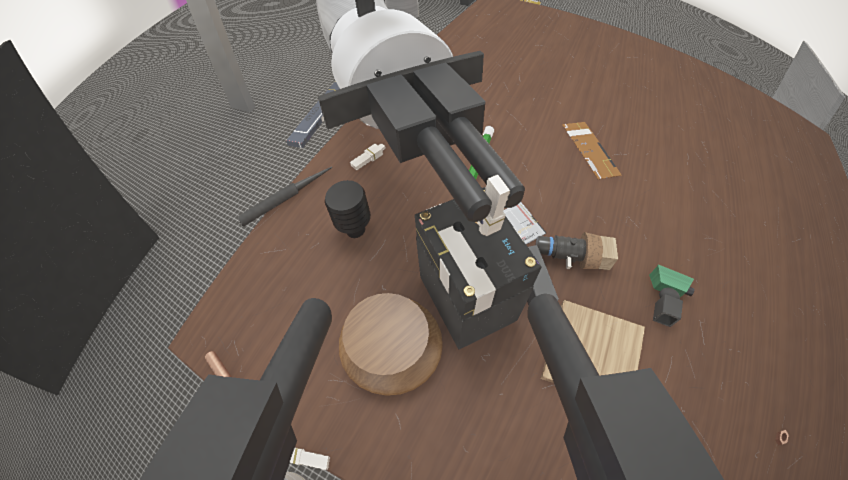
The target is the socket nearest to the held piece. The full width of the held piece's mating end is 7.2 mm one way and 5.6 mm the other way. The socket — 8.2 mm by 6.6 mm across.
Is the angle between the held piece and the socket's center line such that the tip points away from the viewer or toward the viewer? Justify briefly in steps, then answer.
If it were straight, the held piece would be seen about 35° from end-on
It's seen about 31° from end-on
Its top leans 35 - 31 = 4° toward the viewer, so its tip points away from the viewer
Final answer: away

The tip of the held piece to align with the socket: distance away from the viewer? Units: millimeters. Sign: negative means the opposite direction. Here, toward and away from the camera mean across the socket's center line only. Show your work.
Tip at [485, 229], socket at [482, 262]
Gap along the axis ≈ 26.6 mm
Pushed straight in, it lands at [481, 254]
Its miss has a component of 7.8 px away from the viewer
Scale that way ≈ 1.44 px/mm
Offset = 7.8 / 1.44 = 5.4 mm
Final answer: -5.4

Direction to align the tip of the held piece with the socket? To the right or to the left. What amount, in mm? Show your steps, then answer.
Tip at [485, 229], socket at [482, 262]
Gap along the axis ≈ 26.6 mm
Pushed straight in, it lands at [481, 254]
Its miss has a component of 1.7 px to the left
Scale that way ≈ 1.66 px/mm
Offset = 1.7 / 1.66 = 1.0 mm
Final answer: right, 1.0 mm

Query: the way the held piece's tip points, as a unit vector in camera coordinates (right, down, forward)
[-0.01, 0.46, 0.89]

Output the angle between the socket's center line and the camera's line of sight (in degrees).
30°

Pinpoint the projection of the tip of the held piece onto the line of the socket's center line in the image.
[486, 238]
